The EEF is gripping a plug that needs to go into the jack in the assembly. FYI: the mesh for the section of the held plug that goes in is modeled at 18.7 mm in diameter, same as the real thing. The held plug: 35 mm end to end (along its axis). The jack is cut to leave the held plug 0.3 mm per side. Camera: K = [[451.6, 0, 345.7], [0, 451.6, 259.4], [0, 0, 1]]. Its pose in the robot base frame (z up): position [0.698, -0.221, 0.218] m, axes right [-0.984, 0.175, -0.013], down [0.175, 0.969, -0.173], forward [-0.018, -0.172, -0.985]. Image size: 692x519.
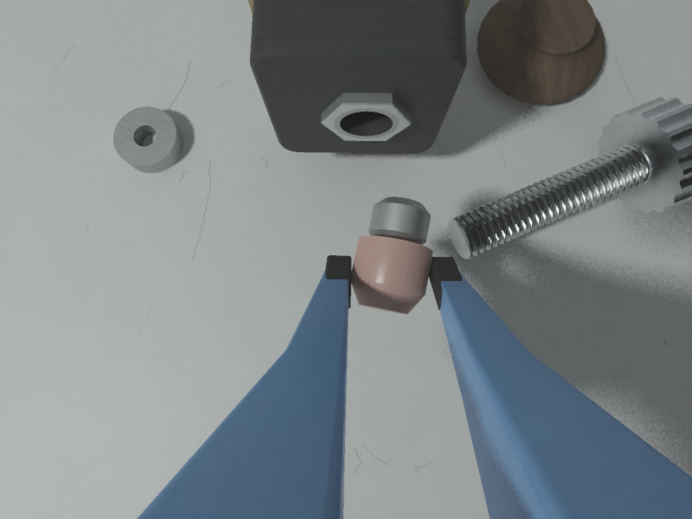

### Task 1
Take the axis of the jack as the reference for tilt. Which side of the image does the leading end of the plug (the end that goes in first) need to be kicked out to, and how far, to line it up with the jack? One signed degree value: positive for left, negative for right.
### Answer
11°
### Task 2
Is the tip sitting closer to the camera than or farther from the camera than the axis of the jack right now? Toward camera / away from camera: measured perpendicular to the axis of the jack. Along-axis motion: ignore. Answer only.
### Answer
Closer
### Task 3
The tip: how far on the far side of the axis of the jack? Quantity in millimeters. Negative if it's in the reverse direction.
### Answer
-12
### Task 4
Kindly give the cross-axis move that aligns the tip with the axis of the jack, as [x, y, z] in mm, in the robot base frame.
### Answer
[11.7, -2.3, -12.5]
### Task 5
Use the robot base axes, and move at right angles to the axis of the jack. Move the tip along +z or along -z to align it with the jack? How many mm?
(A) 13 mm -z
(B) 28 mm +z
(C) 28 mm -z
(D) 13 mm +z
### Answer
A
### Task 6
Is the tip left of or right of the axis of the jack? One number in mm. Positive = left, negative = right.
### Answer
-13
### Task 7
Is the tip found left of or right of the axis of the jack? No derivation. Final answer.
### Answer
Right
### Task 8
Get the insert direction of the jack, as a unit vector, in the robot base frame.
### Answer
[-0.19, -0.98, 0.00]
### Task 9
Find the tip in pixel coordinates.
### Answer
(403, 203)
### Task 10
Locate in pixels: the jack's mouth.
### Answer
(366, 124)
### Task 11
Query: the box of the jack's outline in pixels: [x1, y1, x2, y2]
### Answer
[339, 111, 392, 136]
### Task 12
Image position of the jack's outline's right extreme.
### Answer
(392, 123)
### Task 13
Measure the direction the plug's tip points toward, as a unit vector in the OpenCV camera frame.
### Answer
[0.20, -0.97, 0.12]
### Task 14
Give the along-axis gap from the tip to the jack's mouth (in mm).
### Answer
33 mm
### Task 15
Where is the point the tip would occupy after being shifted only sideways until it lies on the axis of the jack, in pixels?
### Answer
(365, 213)
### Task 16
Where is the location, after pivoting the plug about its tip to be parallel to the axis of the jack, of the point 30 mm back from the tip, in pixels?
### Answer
(404, 296)
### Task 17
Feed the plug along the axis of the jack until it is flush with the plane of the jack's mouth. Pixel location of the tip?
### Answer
(402, 107)
